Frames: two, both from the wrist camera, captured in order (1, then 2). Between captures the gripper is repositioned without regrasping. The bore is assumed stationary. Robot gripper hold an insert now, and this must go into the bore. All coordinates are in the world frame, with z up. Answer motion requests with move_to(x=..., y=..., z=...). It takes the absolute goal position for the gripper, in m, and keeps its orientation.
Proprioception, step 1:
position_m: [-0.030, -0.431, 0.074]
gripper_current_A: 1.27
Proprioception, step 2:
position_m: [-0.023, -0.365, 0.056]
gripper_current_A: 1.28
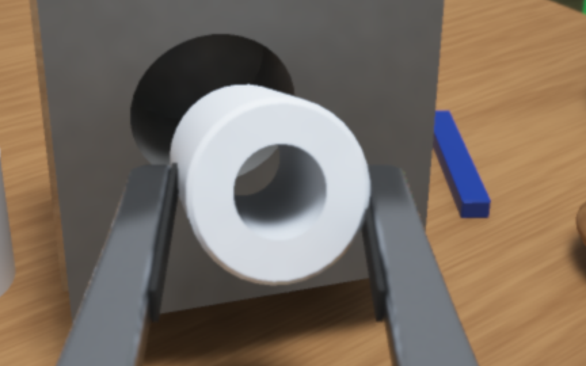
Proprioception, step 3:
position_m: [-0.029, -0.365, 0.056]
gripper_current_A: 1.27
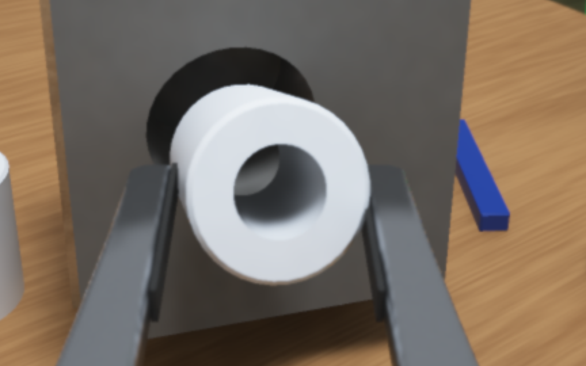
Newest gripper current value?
1.27 A
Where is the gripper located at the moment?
[-0.029, -0.365, 0.056]
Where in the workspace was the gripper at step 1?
[-0.030, -0.431, 0.074]
